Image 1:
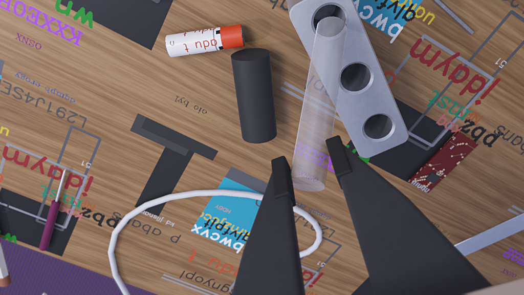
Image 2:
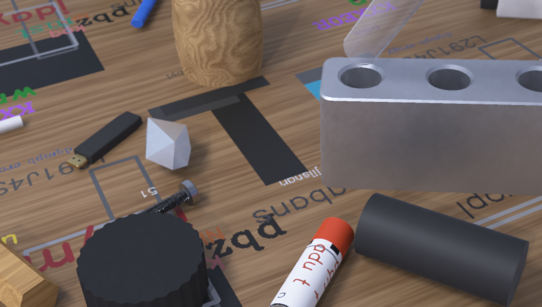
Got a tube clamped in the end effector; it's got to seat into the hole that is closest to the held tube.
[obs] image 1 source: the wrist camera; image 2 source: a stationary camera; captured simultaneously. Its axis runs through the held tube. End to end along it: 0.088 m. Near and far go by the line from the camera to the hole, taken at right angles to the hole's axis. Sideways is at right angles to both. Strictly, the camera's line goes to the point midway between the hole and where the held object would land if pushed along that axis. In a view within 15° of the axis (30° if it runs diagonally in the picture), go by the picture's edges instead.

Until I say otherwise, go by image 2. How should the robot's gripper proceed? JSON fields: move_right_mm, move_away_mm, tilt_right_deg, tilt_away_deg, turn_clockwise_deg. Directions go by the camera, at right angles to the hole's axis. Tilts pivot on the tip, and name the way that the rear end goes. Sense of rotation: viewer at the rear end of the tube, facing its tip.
{"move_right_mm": 0.9, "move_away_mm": 0.1, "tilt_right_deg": -22, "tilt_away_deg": 27, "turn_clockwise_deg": 0}
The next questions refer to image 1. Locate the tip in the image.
[332, 26]
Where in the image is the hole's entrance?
[329, 21]
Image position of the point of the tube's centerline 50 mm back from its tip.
[319, 108]
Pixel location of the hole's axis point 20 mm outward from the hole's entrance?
[335, 32]
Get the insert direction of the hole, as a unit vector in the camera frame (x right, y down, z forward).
[0.01, -0.51, 0.86]
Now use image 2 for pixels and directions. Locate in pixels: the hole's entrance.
[361, 75]
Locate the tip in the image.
[359, 50]
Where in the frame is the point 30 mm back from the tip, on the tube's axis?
[389, 11]
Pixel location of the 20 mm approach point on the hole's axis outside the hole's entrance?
[362, 34]
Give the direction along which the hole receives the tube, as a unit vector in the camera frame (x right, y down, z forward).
[0.05, 0.78, 0.62]
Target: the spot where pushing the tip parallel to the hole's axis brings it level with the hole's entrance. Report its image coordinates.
[359, 75]
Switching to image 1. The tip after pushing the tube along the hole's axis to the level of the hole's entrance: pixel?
[329, 20]
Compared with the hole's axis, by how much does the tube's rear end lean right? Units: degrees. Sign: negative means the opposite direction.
-25.8
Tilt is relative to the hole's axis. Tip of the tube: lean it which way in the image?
Left
